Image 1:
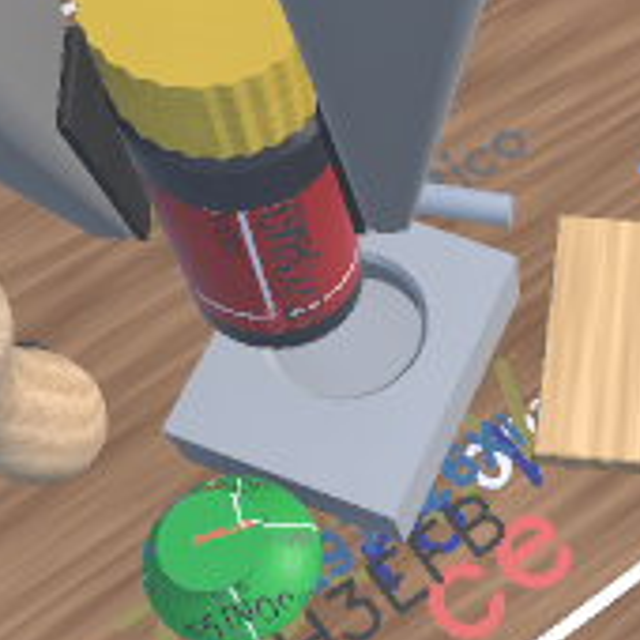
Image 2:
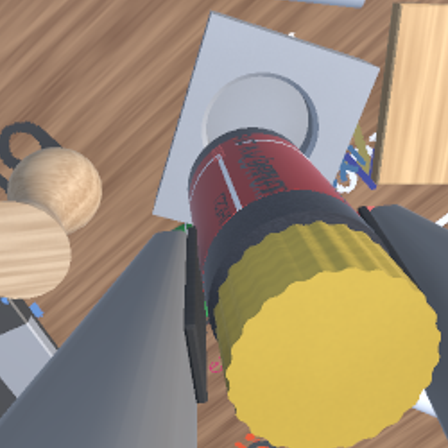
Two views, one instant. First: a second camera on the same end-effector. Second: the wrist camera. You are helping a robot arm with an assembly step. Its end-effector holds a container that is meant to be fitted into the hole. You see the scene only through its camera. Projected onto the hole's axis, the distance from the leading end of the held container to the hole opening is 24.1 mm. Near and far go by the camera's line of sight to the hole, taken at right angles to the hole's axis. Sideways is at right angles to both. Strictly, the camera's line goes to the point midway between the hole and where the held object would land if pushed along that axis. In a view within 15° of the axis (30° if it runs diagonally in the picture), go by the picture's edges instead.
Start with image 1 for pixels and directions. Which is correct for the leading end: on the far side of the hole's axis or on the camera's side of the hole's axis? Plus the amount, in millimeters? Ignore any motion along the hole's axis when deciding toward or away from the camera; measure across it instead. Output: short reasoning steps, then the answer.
Image 1: leading end at (279, 280), hole at (343, 323)
Image 2: leading end at (247, 183), hole at (260, 131)
Let g be the gap along the axis, d the offset away from image 1's camera, and s the offset to the right in image 1
s ≈ -7.8 mm
In image 1 it looks 10.5 mm out along the axis: 0.53 g + 0.85 d + 0.03 s = 10.5
In image 2 it looks 10.9 mm out along the axis: 0.32 g - 0.94 d - 0.12 s = 10.9
Solving: g = 24.1 mm, d = -2.4 mm
Answer: 2.4 mm to the camera's side
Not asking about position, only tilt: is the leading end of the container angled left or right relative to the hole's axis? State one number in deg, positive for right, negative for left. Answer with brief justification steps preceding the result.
Leading end at (279, 280)
50 mm back along its center line: (216, 63)
If it were straight, that would be at (177, 67)
The difference has a component of 36.7 px right
At about 7.77 px/mm, that's 36.7 / 7.77 = 4.7 mm
Its tail end leans asin(4.7 / 50) = 5° that way, so its leading end points left
Answer: -5
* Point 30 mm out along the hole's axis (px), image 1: (308, 234)
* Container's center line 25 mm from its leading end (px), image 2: (271, 231)
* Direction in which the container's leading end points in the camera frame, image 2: [-0.15, -0.30, 0.94]
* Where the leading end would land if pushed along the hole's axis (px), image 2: (240, 150)
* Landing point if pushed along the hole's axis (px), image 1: (311, 347)
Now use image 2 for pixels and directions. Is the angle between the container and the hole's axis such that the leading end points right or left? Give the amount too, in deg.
6 deg left
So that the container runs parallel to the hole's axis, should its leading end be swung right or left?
Right
